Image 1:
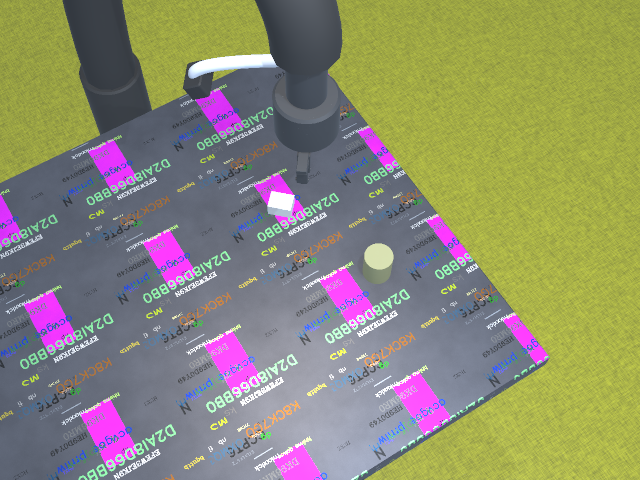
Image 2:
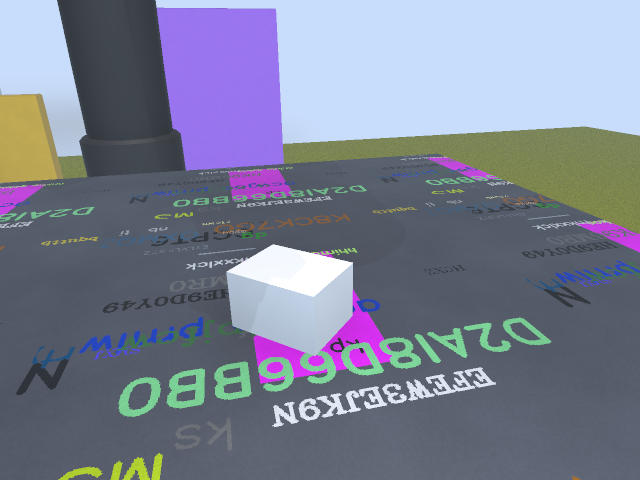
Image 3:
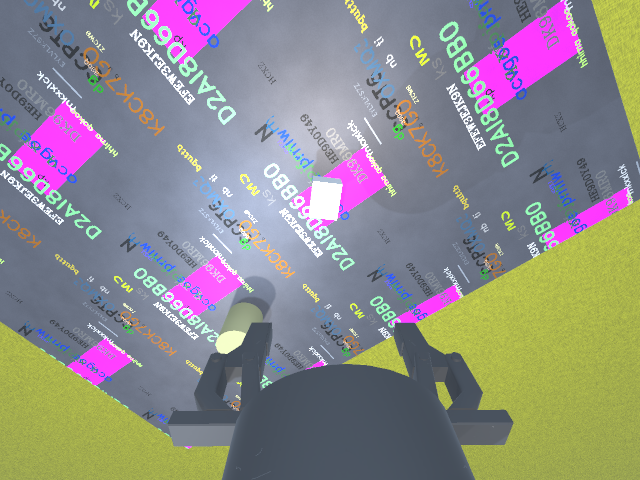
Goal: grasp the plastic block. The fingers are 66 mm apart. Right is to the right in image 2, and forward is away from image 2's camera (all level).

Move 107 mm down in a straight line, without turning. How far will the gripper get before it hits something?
All the way
